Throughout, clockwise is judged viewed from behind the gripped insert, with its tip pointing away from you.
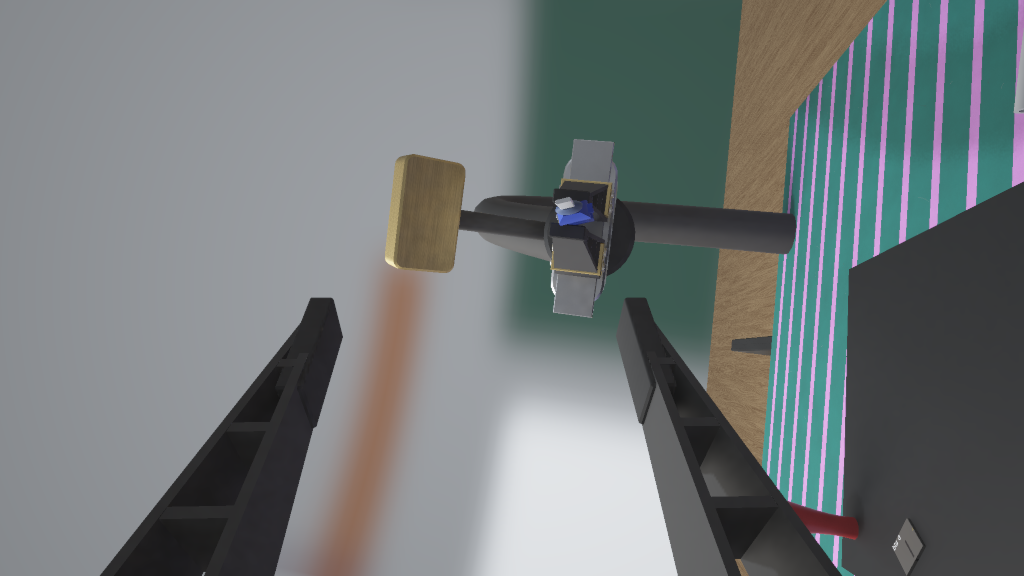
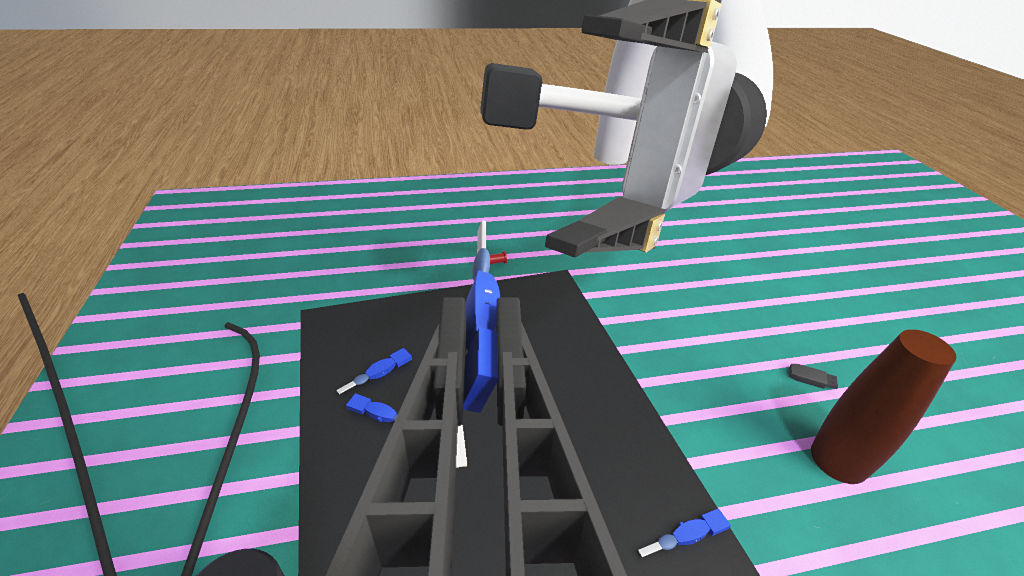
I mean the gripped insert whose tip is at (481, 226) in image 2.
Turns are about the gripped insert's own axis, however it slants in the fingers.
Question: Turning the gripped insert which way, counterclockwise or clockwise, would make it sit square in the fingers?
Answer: counterclockwise

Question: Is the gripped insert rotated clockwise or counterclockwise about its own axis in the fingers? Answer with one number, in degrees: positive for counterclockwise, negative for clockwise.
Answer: -18.8
